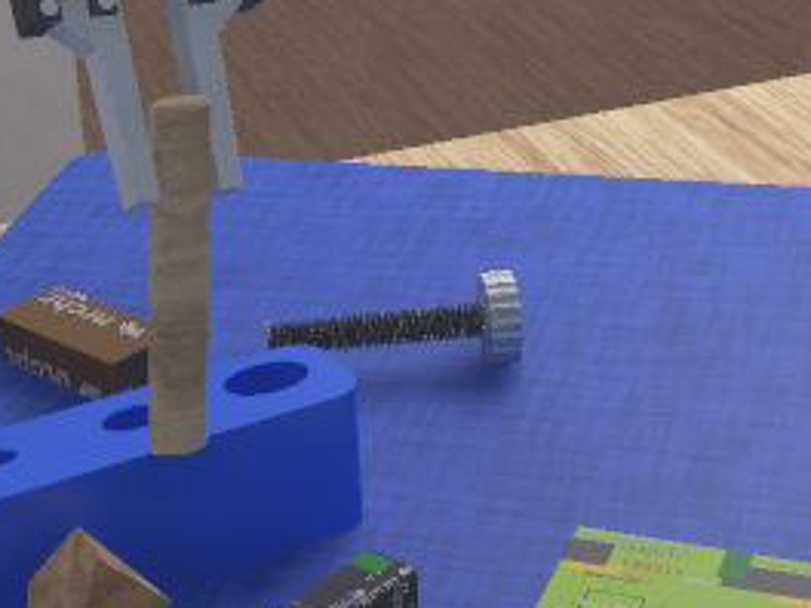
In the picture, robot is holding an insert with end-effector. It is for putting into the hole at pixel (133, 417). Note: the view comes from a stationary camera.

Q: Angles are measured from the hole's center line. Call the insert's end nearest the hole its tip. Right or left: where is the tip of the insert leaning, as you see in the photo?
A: left
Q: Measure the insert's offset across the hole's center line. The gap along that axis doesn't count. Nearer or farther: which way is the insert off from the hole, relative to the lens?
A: Nearer
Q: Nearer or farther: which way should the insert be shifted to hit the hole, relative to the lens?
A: Farther
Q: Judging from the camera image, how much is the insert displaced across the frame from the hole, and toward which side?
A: 11 mm toward the right
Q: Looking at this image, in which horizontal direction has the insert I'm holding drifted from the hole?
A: To the right.
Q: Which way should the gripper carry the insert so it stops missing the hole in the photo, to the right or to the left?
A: It should carry it to the left.
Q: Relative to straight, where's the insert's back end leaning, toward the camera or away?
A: It's leaning away from the camera.
